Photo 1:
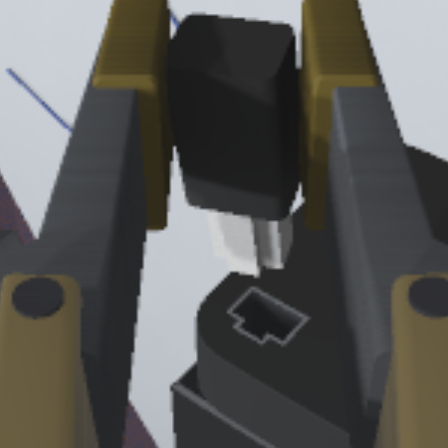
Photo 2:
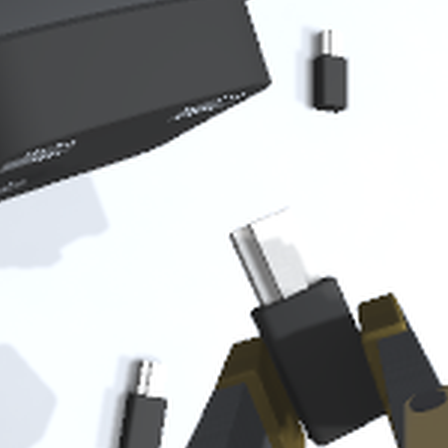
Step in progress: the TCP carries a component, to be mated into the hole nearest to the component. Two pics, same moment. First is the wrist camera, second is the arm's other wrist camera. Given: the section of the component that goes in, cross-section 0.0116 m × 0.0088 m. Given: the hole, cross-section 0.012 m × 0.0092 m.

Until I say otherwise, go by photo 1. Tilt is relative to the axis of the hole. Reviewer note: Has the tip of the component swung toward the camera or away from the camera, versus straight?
The tip has swung 5° away from the camera.
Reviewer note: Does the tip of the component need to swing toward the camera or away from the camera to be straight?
The tip needs to swing 5° toward the camera.
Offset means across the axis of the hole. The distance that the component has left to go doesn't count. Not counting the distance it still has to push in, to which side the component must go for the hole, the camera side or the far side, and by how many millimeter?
To the far side, 6 mm.
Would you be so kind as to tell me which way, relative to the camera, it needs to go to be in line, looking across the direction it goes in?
Away from the camera
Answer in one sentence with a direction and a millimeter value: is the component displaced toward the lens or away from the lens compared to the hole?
It is displaced 6 mm toward the lens.
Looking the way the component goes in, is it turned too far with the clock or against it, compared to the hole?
Against it
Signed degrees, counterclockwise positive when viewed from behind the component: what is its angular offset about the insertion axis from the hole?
+19
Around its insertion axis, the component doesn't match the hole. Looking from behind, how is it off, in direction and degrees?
Counter-clockwise by 19°
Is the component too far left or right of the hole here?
left
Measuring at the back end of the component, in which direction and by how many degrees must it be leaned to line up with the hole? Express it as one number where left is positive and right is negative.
-6°
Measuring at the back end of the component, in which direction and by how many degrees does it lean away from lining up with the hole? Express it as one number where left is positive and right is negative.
+6°
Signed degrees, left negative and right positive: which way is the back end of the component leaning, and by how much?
-6°
